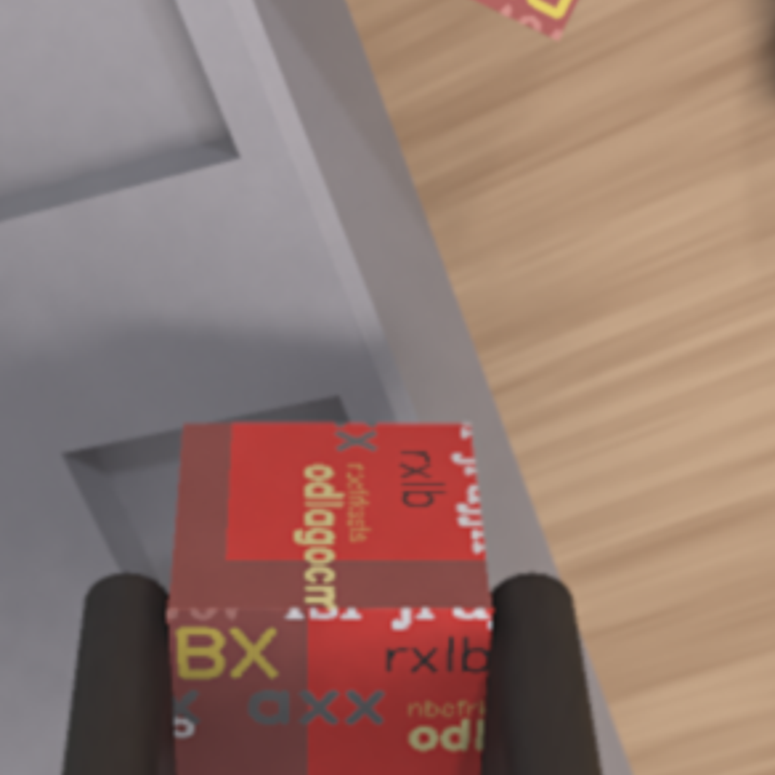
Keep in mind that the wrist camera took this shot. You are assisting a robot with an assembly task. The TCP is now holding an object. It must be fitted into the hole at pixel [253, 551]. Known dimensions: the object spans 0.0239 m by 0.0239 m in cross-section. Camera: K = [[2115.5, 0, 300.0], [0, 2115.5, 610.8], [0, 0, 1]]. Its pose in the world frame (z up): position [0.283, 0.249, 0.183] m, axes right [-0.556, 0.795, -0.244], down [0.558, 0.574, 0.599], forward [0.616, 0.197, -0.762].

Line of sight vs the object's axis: 36 degrees
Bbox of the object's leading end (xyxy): [183, 422, 470, 645]
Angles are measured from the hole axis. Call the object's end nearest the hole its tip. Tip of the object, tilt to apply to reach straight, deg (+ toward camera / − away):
5°
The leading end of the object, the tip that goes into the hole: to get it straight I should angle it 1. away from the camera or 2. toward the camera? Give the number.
2
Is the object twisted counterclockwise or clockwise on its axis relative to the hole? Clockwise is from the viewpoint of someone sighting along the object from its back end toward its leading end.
Clockwise
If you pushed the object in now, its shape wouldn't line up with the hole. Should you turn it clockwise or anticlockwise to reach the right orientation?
Turn it anticlockwise.
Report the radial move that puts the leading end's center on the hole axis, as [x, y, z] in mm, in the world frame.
[19.1, -0.3, 0.0]
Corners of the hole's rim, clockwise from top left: (60, 453), (339, 394), (444, 648), (178, 688)
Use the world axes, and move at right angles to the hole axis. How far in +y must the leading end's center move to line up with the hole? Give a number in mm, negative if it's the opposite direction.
-0.3
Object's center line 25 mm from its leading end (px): (328, 729)
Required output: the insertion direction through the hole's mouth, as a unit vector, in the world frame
[0.00, 0.00, -1.00]
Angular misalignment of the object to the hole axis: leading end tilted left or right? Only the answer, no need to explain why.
Left
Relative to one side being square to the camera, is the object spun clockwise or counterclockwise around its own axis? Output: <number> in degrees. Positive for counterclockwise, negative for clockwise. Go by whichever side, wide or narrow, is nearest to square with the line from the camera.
-1
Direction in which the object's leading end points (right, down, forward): [0.00, -0.62, 0.79]
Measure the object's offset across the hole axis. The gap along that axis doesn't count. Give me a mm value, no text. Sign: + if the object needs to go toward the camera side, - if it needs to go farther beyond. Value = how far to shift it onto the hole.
-18.3
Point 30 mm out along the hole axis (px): (164, 749)
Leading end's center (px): (325, 538)
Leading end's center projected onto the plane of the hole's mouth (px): (368, 434)
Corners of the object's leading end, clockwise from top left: (183, 422), (470, 422), (457, 645), (192, 645)
